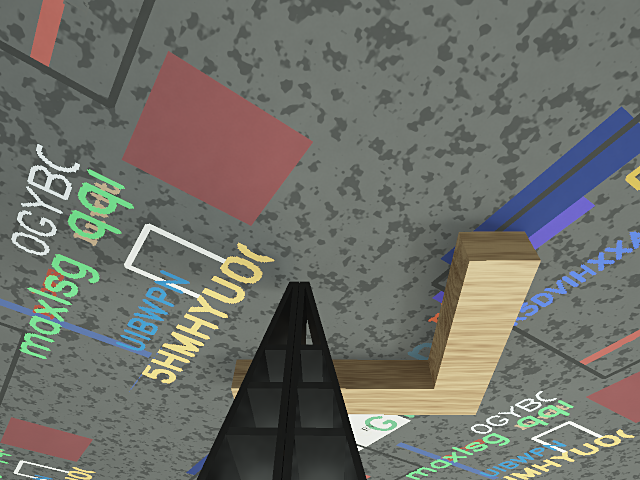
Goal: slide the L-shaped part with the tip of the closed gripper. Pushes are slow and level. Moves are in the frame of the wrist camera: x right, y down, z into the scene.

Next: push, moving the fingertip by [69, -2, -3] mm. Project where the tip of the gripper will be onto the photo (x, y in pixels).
[508, 292]

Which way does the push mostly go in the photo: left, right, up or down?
right

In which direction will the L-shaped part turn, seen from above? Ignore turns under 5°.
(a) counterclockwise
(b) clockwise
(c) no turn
b
